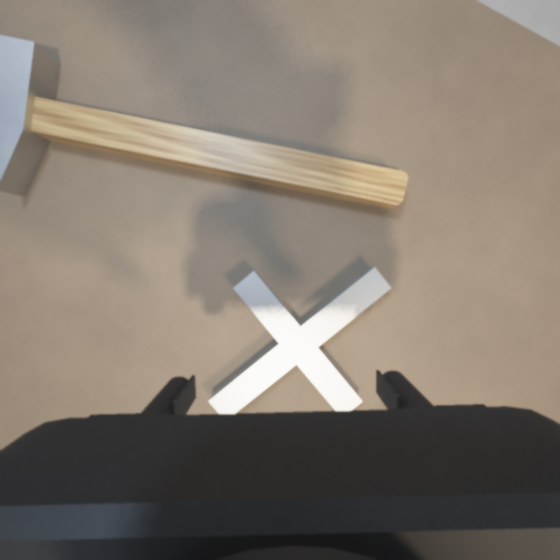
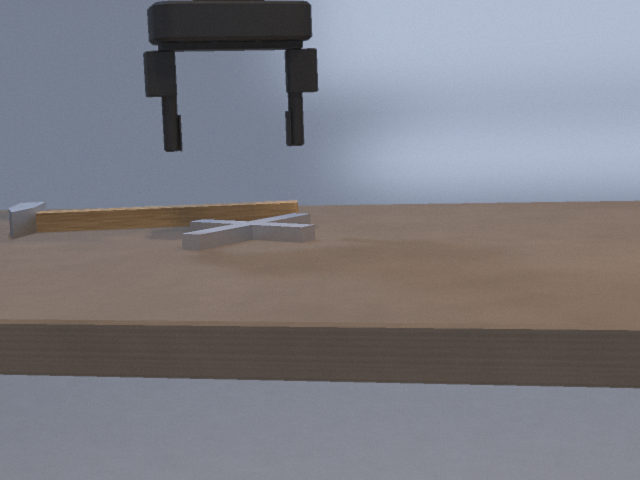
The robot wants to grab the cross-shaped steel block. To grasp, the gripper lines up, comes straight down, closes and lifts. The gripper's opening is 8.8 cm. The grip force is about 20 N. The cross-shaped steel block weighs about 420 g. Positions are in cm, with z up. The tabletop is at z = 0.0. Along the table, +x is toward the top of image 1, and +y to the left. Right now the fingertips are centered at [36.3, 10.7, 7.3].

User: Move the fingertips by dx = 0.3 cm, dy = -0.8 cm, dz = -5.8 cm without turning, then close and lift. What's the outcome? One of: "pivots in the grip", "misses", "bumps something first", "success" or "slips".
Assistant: misses

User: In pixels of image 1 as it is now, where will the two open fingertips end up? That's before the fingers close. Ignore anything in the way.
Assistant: [231, 345] and [363, 341]

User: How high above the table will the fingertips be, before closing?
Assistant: 1.6 cm

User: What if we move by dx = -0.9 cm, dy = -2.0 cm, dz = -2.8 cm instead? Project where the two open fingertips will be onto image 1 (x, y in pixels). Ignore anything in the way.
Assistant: [243, 380] and [395, 376]

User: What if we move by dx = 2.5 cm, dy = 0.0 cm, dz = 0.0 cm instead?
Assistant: [194, 336] and [376, 331]

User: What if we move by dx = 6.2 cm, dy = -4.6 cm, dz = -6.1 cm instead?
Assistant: [287, 258] and [420, 254]

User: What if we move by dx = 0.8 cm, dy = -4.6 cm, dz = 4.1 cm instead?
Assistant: [292, 410] and [538, 403]

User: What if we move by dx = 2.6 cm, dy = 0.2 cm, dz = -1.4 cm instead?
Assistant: [198, 326] and [366, 321]

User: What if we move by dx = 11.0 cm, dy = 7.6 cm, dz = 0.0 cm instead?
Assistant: [27, 154] and [216, 148]

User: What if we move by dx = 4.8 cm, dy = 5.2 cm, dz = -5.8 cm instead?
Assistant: [139, 279] and [272, 275]
